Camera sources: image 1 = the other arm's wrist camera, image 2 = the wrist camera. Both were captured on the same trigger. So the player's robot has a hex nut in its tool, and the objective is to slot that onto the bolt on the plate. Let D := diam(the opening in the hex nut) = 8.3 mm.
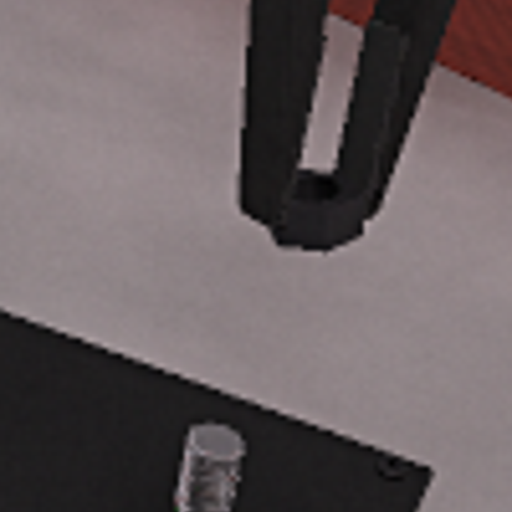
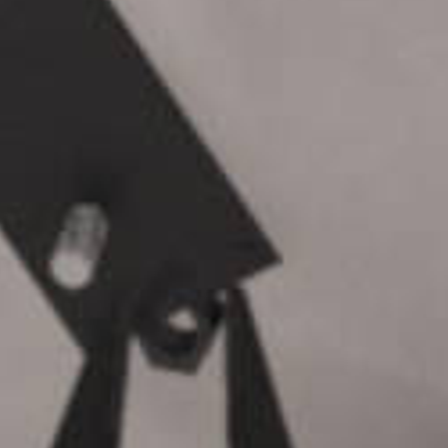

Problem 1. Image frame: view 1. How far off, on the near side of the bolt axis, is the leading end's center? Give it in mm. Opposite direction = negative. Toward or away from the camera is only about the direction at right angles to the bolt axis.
-28
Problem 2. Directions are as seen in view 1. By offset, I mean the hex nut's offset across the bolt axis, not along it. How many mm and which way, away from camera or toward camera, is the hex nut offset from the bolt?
28 mm away from the camera.
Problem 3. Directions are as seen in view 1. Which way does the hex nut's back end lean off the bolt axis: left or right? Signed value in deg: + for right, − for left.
-13
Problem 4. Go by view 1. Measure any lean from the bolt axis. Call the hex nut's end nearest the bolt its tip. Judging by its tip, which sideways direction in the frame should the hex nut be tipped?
Left
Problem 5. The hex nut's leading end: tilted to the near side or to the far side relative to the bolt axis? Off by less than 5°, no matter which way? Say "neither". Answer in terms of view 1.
neither
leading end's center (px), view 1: (314, 231)
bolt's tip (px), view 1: (216, 439)
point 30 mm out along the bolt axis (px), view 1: (253, 257)
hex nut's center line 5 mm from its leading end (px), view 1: (312, 200)
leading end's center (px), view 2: (184, 302)
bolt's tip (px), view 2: (70, 269)
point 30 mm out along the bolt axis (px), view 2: (18, 418)
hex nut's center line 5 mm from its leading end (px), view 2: (174, 321)
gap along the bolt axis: 20 mm
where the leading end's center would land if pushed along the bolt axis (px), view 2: (201, 212)
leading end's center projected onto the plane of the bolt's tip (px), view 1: (290, 344)
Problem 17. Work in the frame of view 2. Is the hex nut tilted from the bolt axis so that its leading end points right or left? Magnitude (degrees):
right, 10°
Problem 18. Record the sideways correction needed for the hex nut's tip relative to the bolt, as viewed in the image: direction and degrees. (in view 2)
Left, 10°
